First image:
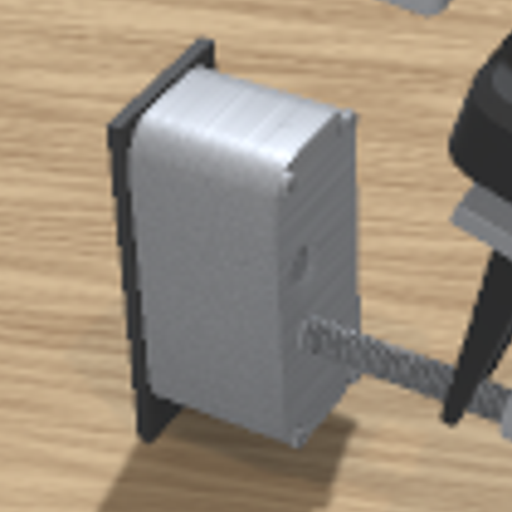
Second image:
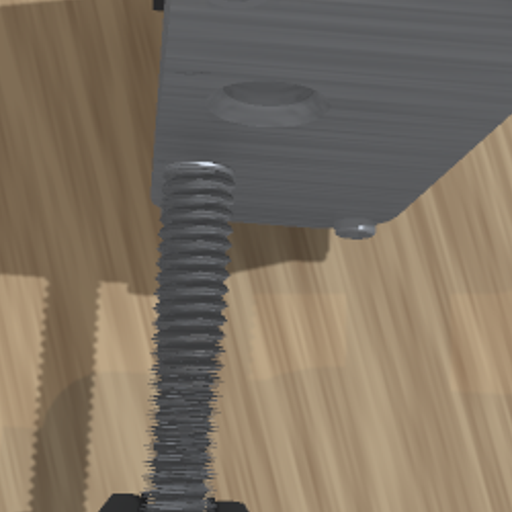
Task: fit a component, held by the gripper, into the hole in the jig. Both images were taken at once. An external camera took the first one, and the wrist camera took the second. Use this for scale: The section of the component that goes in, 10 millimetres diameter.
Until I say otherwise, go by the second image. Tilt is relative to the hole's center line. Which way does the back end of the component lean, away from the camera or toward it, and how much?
Away from the camera, 2 degrees.
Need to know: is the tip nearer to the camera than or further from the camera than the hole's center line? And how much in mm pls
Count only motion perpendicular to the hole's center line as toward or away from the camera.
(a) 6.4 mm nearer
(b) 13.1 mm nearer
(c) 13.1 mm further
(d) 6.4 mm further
c
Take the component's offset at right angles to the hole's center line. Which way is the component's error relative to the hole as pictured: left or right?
Left
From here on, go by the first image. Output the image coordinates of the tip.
(306, 331)
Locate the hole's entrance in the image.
(303, 269)
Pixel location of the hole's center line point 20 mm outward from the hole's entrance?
(372, 292)
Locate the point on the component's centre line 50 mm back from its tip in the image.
(480, 396)
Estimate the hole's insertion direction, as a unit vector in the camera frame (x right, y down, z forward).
[-0.84, -0.32, 0.44]
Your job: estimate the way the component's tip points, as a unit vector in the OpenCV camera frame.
[-0.84, -0.34, 0.42]
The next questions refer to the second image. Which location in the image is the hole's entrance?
(267, 105)
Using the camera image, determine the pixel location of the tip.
(199, 169)
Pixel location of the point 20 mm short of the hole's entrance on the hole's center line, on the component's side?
(258, 270)
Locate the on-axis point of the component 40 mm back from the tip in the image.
(179, 475)
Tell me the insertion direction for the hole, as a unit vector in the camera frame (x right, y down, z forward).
[0.07, -0.99, 0.15]
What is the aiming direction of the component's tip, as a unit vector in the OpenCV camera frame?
[0.07, -0.99, 0.12]
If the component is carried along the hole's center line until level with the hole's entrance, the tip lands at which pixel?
(201, 139)
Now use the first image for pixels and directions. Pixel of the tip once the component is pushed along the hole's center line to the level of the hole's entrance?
(292, 326)
